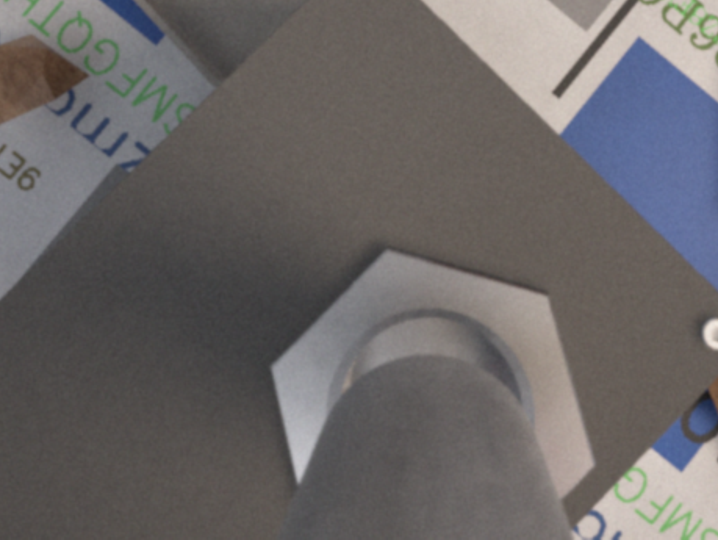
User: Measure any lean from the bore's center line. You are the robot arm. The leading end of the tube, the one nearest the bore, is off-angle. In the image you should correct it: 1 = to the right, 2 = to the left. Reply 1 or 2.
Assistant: 1

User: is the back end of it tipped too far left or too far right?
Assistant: right

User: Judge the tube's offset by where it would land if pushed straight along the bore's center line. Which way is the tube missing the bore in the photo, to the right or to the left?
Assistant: It's missing it to the right.

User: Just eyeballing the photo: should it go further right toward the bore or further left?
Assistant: It should go further left.

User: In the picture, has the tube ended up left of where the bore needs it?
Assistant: No

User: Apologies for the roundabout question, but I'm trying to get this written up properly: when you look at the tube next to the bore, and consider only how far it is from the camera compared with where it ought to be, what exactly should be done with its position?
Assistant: Move it farther from the camera

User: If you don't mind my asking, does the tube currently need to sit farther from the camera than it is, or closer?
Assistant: farther
